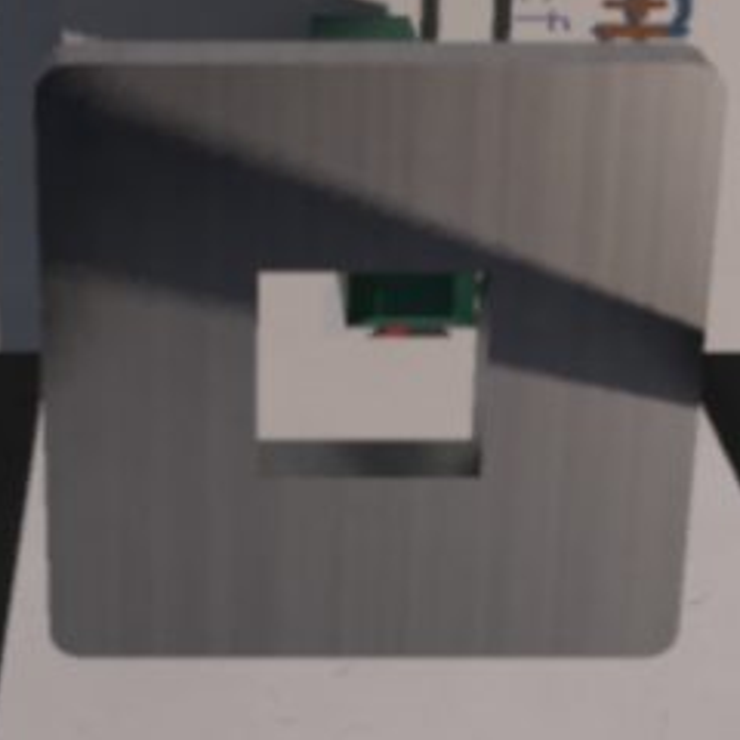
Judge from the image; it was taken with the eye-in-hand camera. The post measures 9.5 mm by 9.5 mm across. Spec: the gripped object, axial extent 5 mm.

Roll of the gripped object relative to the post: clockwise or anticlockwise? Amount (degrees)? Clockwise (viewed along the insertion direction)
0°
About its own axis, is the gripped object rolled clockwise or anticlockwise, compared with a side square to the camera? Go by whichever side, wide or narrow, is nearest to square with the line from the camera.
Clockwise
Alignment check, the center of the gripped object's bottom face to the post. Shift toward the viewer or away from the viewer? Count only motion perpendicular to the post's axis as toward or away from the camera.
Toward
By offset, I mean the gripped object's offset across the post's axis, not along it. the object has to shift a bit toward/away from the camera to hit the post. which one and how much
toward, 3.0 mm
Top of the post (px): x=415, y=281
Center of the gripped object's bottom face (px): x=365, y=342
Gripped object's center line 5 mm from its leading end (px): x=371, y=376
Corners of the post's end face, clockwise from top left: x=377, y=245, x=456, y=245, x=453, y=316, x=375, y=316
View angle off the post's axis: 26°
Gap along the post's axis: 1.8 mm
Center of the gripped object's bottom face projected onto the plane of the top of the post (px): x=363, y=330
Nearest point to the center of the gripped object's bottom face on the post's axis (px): x=418, y=292
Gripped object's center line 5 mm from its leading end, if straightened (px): x=371, y=376
